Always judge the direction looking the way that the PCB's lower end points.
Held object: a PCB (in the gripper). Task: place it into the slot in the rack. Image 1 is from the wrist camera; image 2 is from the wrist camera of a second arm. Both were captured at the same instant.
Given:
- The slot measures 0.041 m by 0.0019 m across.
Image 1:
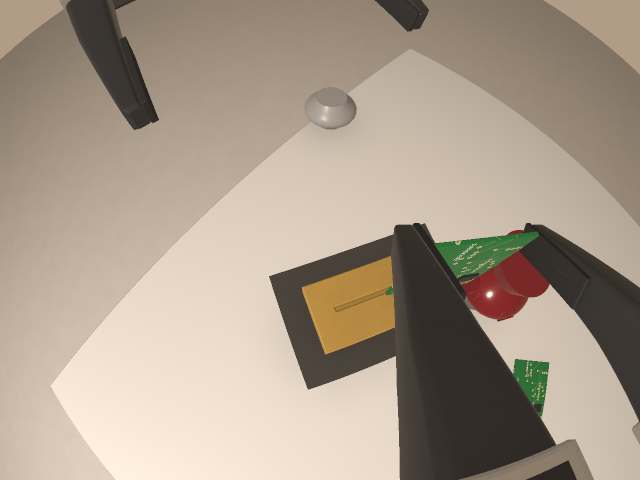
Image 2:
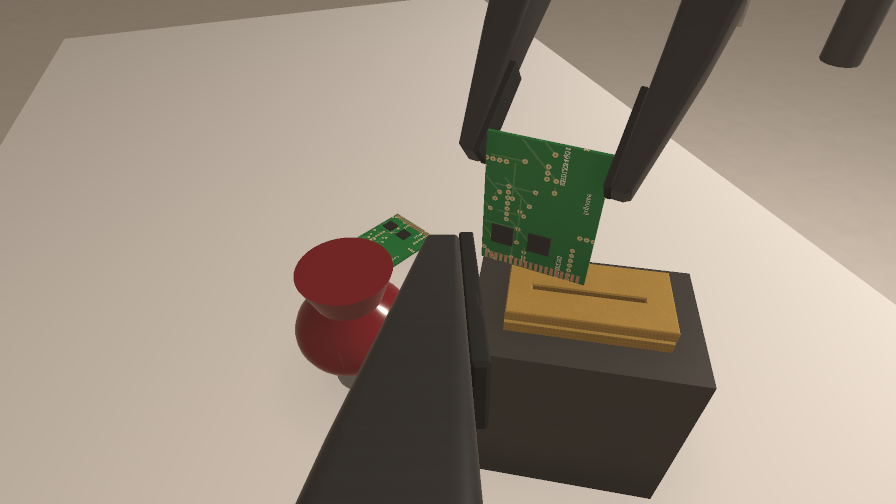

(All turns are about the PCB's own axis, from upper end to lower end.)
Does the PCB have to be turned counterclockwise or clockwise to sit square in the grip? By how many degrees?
5° clockwise
